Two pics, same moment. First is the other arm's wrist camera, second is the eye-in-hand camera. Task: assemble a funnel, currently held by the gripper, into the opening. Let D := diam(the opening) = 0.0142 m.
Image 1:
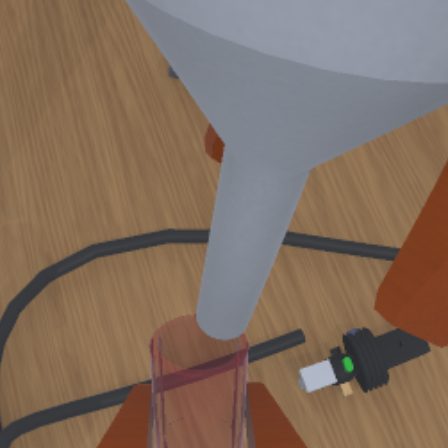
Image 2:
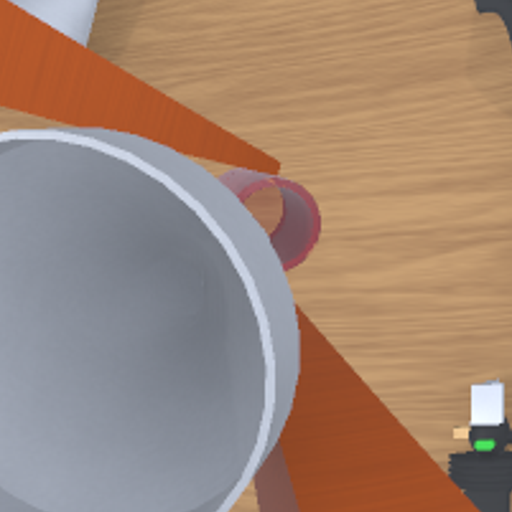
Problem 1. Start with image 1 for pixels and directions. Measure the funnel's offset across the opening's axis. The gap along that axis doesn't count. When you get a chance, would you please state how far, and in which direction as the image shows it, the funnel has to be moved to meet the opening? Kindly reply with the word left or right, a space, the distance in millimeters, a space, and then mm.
left 3.8 mm
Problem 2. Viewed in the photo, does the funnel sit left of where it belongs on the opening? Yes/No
No
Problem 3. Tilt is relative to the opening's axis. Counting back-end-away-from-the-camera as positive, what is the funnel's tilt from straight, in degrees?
-21 degrees
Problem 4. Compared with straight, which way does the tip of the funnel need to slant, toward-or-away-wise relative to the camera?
Toward the camera
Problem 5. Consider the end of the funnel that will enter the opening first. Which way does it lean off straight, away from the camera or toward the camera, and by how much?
Away from the camera, 21°
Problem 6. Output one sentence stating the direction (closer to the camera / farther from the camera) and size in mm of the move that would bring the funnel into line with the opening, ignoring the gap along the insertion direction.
Move it 5.4 mm farther from the camera.
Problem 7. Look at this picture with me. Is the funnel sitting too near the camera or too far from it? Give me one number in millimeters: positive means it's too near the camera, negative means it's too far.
+5.4 mm
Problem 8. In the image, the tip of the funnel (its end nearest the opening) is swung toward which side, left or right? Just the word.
left
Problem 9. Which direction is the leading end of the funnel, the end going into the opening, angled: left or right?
left
